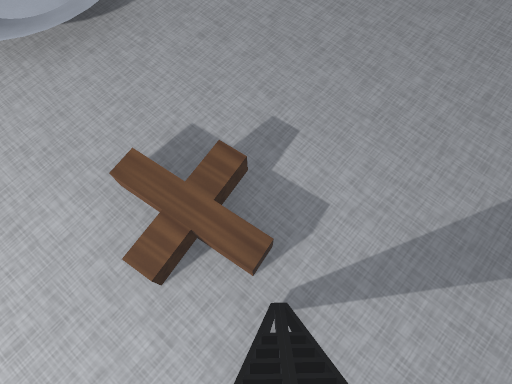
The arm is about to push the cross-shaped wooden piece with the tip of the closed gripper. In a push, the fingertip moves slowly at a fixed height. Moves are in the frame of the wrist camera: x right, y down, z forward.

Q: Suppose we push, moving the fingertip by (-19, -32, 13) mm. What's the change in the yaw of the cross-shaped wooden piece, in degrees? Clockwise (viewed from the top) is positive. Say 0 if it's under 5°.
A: -8
